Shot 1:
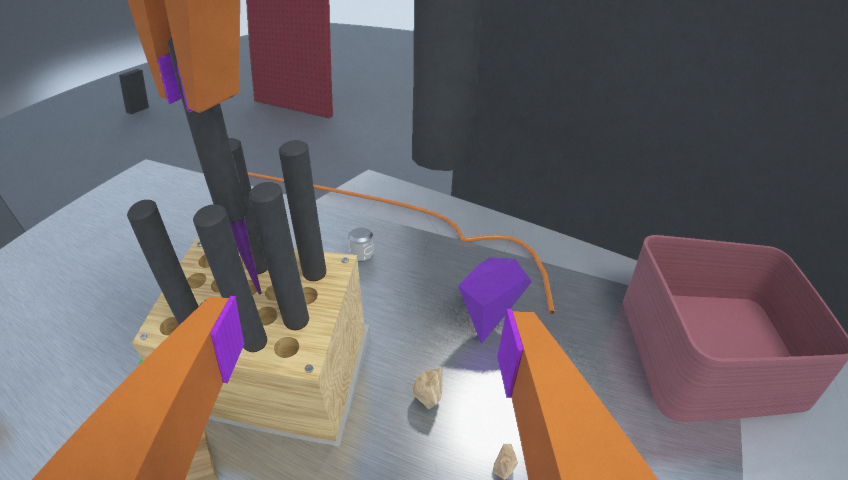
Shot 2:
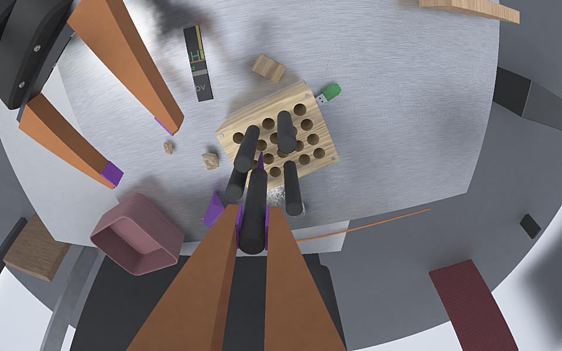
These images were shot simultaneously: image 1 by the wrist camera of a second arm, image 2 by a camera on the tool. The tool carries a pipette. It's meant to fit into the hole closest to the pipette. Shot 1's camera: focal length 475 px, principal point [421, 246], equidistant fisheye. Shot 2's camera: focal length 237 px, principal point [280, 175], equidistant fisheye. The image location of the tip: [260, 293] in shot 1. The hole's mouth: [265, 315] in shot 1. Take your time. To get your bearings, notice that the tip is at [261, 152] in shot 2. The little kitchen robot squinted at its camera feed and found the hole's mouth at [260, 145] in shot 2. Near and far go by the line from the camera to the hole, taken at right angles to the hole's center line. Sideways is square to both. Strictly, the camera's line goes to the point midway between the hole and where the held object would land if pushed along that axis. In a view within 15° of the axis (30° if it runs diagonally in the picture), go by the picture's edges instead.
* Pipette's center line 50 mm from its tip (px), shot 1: [232, 213]
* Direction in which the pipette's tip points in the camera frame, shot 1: [0.01, 0.74, 0.68]
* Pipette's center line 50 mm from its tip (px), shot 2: [258, 175]
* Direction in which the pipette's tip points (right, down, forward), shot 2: [-0.03, -0.45, 0.89]
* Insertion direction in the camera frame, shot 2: [-0.01, -0.47, 0.88]
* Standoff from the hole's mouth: 14.4 mm
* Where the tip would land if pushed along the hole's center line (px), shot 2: [262, 146]
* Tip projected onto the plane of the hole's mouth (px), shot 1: [266, 312]
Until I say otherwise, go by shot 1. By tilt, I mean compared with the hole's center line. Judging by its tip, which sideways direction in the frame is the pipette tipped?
Right
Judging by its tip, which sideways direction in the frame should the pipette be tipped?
Left
